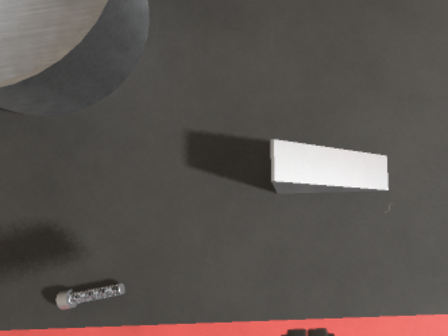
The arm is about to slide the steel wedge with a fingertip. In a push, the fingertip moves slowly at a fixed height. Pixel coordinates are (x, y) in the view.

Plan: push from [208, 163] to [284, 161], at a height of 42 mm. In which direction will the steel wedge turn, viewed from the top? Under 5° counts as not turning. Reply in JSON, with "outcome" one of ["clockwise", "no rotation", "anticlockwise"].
{"outcome": "no rotation"}
